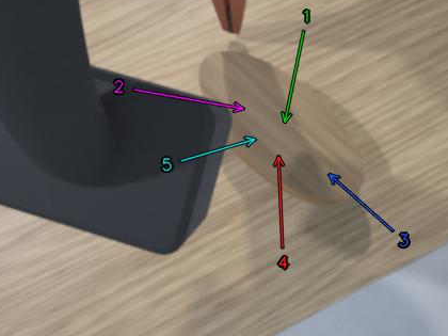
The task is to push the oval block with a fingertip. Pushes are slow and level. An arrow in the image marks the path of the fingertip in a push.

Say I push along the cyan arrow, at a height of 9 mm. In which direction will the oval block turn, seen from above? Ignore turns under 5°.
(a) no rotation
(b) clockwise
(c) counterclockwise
a
